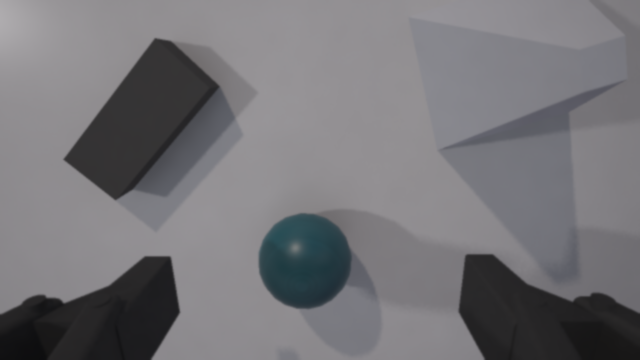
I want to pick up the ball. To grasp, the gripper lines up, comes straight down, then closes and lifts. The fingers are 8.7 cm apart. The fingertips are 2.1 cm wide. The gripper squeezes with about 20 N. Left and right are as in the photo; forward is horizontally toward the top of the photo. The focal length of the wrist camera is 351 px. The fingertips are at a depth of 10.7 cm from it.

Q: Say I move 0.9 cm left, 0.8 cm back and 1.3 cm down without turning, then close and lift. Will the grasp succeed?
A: No.
